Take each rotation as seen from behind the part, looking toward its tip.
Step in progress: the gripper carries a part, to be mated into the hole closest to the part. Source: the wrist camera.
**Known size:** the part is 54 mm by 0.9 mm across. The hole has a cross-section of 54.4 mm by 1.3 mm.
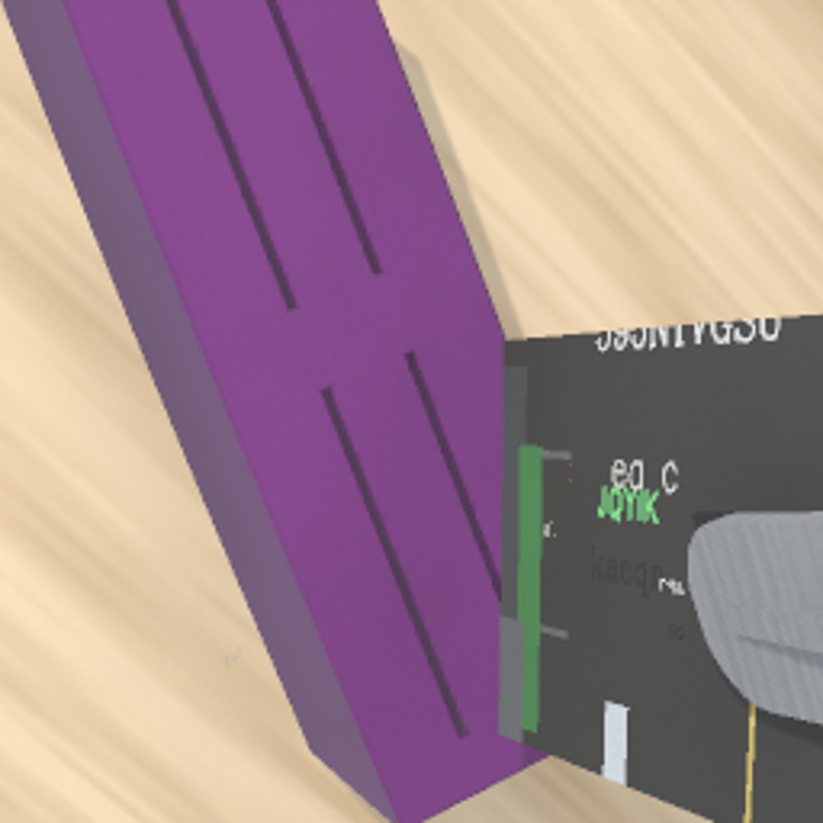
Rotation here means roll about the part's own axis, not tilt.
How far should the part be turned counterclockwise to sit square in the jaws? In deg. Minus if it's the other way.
19.4
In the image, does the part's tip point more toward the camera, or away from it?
Away
